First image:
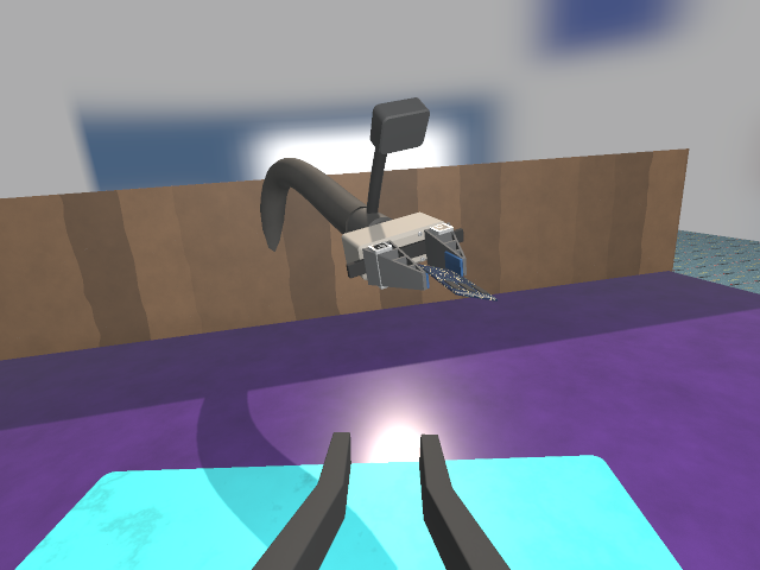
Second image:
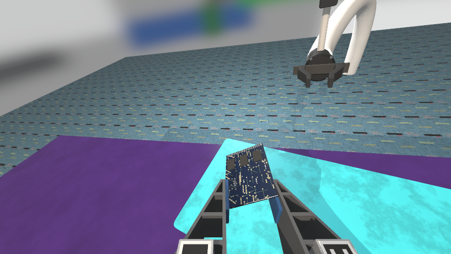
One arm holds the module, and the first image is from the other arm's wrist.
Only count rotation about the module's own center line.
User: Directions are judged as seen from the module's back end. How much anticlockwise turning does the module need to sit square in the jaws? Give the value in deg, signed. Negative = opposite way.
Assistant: -27

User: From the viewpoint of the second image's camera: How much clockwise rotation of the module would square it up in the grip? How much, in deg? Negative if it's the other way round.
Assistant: 27

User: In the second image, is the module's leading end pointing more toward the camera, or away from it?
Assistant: Away

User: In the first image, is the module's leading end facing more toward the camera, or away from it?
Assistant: Toward

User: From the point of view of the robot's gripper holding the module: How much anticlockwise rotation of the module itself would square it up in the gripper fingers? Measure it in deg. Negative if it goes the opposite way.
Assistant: -27

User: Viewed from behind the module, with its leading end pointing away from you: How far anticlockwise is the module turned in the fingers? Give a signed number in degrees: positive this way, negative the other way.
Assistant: 27
